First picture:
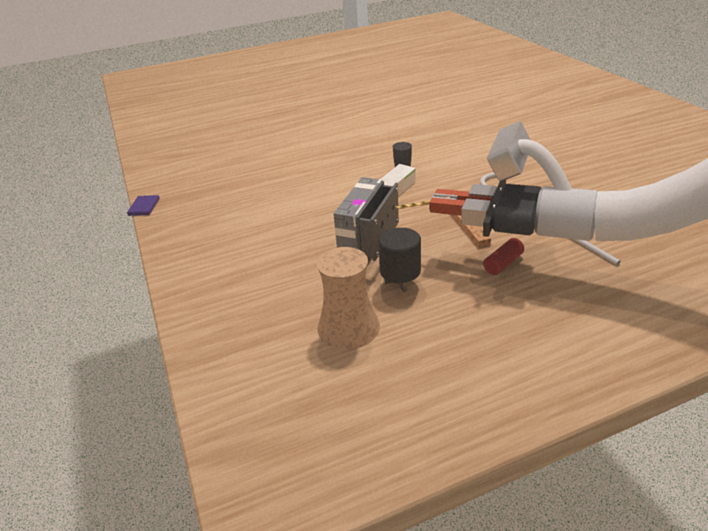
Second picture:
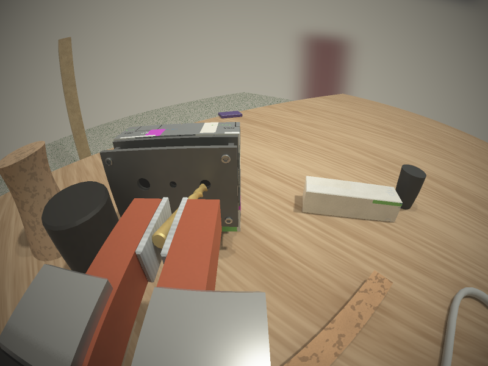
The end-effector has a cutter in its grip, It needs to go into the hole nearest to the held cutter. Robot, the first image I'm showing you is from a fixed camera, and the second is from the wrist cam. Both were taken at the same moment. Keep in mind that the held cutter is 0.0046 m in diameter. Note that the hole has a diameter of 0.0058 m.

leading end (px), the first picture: (396, 207)
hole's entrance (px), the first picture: (393, 207)
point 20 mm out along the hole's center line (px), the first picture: (411, 210)
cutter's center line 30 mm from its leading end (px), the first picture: (421, 203)
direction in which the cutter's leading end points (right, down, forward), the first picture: [-0.84, 0.09, 0.53]
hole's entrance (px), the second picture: (205, 184)
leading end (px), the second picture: (204, 187)
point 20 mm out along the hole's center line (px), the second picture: (199, 207)
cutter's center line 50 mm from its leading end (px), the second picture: (172, 224)
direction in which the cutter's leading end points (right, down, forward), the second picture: [0.03, -0.21, 0.98]
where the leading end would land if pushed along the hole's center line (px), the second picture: (205, 184)
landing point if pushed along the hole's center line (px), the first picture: (393, 207)
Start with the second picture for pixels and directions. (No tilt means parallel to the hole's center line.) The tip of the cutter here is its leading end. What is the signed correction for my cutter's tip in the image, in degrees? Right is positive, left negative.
-7°
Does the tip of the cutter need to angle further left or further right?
Further left
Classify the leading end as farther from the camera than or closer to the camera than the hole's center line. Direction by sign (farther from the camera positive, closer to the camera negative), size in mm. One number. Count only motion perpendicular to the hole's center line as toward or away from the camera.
-0.3
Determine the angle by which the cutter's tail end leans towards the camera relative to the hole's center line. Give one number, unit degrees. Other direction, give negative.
18
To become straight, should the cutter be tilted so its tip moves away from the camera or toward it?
It should be tilted so its tip moves toward the camera.
